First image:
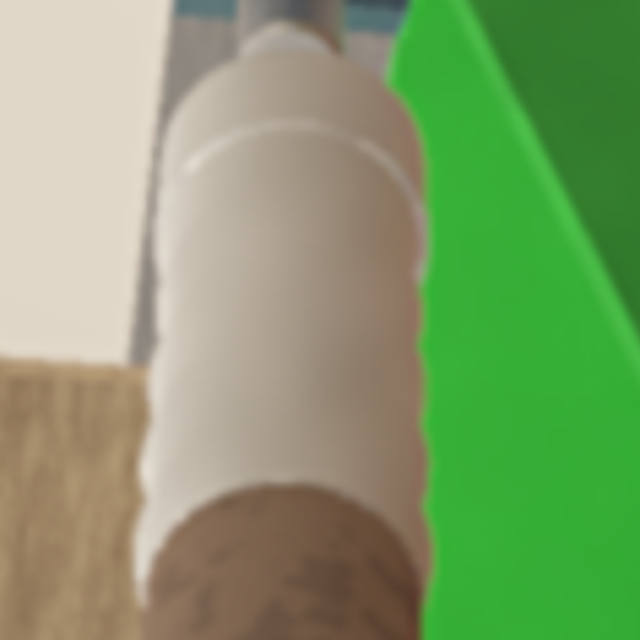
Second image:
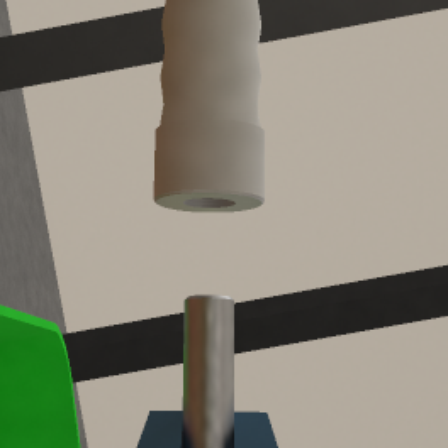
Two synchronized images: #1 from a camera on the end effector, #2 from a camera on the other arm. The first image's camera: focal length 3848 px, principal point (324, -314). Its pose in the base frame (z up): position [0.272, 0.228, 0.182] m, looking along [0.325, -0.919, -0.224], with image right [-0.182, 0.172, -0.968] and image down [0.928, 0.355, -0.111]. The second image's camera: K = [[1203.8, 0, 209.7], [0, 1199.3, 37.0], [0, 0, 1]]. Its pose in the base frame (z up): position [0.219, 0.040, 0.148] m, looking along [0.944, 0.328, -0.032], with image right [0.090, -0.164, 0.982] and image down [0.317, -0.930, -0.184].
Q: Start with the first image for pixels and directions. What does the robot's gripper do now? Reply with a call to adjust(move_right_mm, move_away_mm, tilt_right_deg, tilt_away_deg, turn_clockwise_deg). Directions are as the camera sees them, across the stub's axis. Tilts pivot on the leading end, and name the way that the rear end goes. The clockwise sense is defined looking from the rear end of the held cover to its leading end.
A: adjust(-0.1, 0.1, 0, 0, 0)
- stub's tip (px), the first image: (291, 73)
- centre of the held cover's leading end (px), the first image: (293, 164)
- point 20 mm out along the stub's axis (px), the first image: (288, 261)
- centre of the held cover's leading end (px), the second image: (209, 203)
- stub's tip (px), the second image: (209, 297)
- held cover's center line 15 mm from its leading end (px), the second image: (210, 75)
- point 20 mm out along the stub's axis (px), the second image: (211, 120)
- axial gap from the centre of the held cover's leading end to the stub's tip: 10.4 mm
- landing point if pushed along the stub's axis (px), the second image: (208, 297)
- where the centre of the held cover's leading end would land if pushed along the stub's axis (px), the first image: (294, 71)
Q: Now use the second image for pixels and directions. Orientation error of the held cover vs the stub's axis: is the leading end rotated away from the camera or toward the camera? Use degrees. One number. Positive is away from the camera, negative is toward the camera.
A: 0
